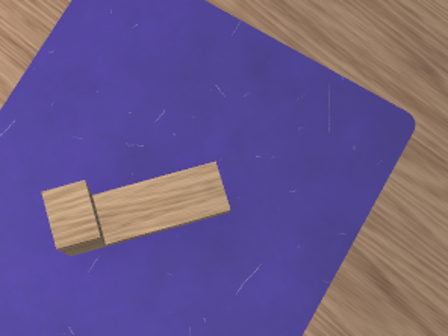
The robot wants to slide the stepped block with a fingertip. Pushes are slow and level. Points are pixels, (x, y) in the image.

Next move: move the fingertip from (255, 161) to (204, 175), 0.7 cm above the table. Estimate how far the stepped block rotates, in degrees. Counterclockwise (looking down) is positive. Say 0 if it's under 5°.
0
